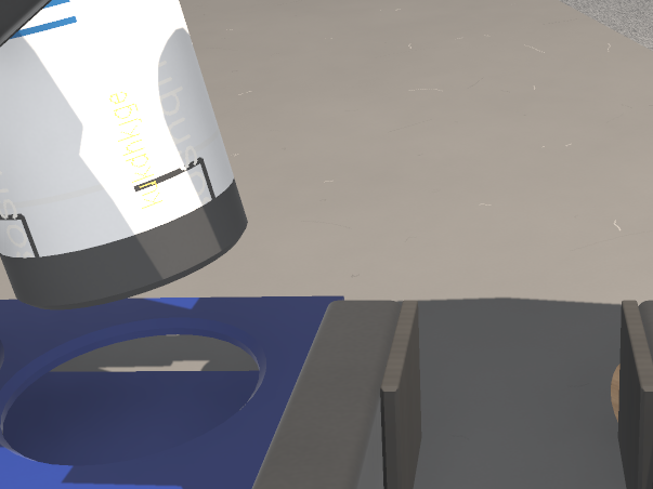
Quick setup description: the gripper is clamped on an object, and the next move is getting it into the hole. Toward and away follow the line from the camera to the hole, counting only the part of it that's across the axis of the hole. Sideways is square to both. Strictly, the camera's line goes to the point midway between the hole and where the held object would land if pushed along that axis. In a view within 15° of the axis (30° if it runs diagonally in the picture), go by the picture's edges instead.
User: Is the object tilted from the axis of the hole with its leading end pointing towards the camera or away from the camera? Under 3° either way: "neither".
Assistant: towards

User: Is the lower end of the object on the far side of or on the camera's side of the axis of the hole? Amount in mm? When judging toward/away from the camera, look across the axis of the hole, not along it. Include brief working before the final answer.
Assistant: Leading end at (136, 261), hole at (131, 383)
Gap along the axis ≈ 29.8 mm
Pushed straight in, it lands at (158, 369)
Its miss has a component of 7.8 px away from the camera
Scale that way ≈ 2.05 px/mm
Offset = 7.8 / 2.05 = 3.8 mm
Answer: 3.8 mm to the far side

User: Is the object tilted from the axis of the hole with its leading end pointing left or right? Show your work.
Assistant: Leading end at (136, 261)
50 mm back along its center line: (65, 57)
If it were straight, that would be at (94, 57)
The difference has a component of 28.4 px left
At about 4.8 px/mm, that's 28.4 / 4.8 = 5.9 mm
Its tail end leans asin(5.9 / 50) = 7° that way, so its leading end points right
Answer: right
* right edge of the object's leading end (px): (240, 227)
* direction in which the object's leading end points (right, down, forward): [0.22, 0.93, 0.30]
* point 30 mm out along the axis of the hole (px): (107, 273)
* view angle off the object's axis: 74°
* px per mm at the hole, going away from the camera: 2.1
